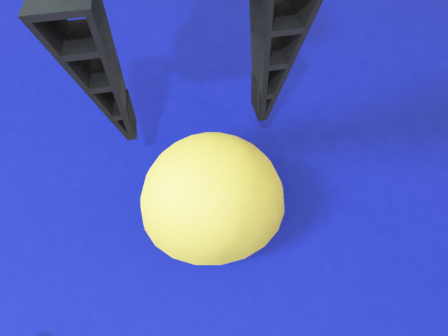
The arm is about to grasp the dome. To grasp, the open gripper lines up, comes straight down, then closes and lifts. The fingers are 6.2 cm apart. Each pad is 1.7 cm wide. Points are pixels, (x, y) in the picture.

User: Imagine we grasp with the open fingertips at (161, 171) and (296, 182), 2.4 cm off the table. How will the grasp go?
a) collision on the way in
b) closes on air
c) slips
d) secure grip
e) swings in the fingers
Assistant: a
